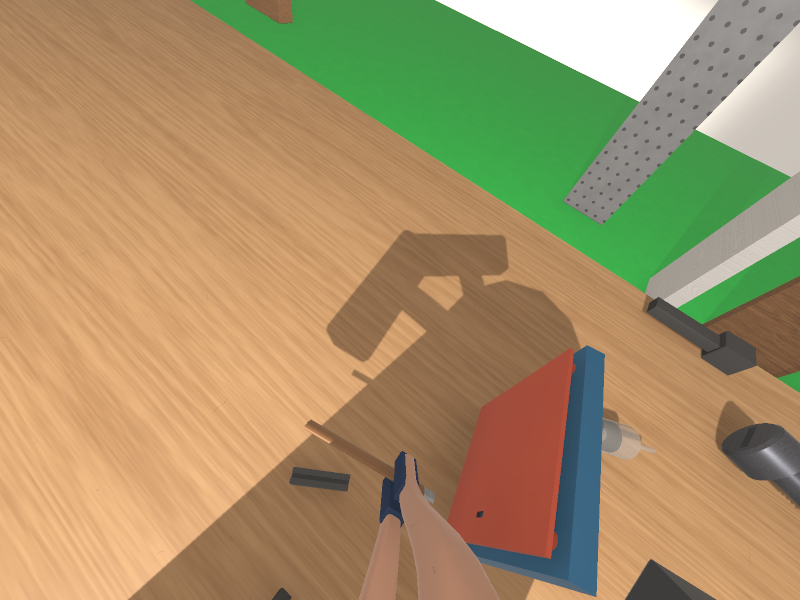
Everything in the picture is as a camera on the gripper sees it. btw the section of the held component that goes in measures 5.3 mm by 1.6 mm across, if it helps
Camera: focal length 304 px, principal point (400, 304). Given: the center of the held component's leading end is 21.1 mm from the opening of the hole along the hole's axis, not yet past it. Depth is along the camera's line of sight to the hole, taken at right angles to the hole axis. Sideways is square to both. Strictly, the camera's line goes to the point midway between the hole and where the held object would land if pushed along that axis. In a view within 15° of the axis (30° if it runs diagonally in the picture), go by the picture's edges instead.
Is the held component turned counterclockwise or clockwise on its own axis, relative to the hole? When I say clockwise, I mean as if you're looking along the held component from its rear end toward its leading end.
clockwise

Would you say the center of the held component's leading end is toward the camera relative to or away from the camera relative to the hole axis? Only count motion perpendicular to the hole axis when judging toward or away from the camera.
toward

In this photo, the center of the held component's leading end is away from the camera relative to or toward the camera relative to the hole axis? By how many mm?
toward, 4 mm

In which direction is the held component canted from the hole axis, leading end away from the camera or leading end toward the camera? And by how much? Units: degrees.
0 degrees

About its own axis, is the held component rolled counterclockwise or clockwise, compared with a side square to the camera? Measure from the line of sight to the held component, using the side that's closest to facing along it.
clockwise

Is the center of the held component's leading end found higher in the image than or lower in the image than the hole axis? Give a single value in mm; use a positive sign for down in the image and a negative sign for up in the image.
3

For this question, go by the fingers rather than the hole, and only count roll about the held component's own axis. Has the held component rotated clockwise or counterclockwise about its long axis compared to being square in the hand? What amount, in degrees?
Unclear from this view: probably between 20 degrees clockwise and 11 degrees counterclockwise. A closer look or another angle would help.
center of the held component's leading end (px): (433, 498)
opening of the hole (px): (479, 514)
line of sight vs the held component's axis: 75 degrees
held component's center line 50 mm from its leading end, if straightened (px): (327, 435)
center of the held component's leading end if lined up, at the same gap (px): (434, 487)
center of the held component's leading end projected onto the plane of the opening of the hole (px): (480, 525)
